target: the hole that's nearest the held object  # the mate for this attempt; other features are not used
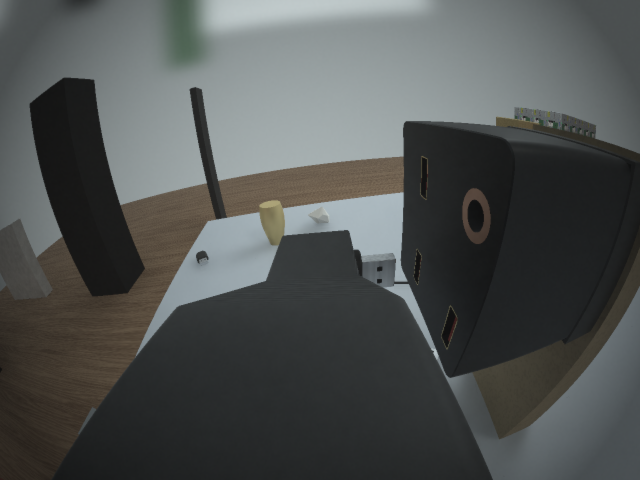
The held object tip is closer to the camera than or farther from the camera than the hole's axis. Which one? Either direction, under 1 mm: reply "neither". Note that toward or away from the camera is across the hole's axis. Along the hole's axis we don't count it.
neither
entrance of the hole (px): (417, 267)
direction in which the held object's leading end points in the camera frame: [1.00, -0.08, -0.05]
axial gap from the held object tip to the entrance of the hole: 9.2 mm
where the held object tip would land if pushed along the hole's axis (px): (417, 267)
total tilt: 0°
